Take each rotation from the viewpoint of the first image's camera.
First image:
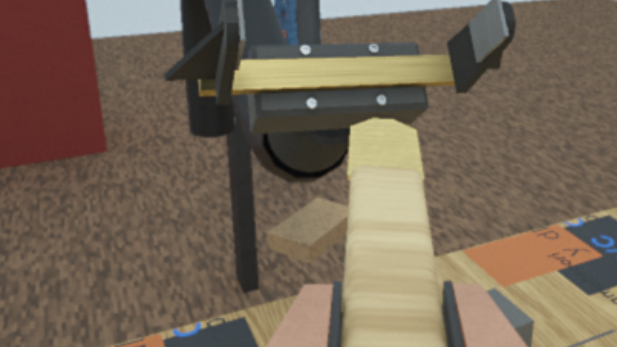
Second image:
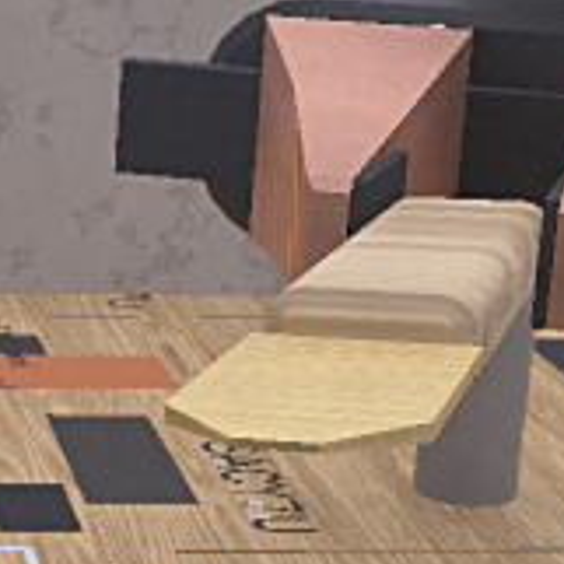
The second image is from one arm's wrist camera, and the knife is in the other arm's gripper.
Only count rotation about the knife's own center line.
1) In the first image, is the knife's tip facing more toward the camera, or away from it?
Away
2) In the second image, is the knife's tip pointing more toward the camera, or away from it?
Toward
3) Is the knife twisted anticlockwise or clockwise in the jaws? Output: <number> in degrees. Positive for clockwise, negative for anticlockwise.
+3.1
